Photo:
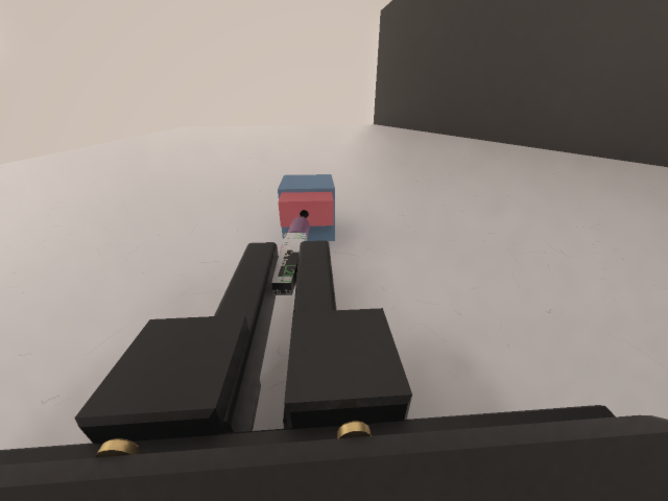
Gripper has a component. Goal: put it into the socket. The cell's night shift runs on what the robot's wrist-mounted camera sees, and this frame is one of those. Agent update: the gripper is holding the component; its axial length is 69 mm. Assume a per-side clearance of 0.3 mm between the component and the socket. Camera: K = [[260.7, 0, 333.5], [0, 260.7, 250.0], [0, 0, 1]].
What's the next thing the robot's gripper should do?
Tilt the component's back end 4 degrees right, pivoting on its tip. Move the component 1 mm right and 1 mm farther from the camera. Then push it straight in.
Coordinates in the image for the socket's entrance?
(304, 214)
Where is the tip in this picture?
(302, 219)
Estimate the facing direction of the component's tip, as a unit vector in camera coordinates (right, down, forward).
[0.00, -0.48, 0.88]
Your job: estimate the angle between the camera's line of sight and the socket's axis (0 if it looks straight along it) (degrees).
21 degrees
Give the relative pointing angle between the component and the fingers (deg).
4 degrees
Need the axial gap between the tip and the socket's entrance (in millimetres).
12 mm
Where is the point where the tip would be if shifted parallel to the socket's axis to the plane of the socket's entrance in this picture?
(302, 212)
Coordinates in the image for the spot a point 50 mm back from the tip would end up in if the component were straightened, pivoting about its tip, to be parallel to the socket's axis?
(297, 262)
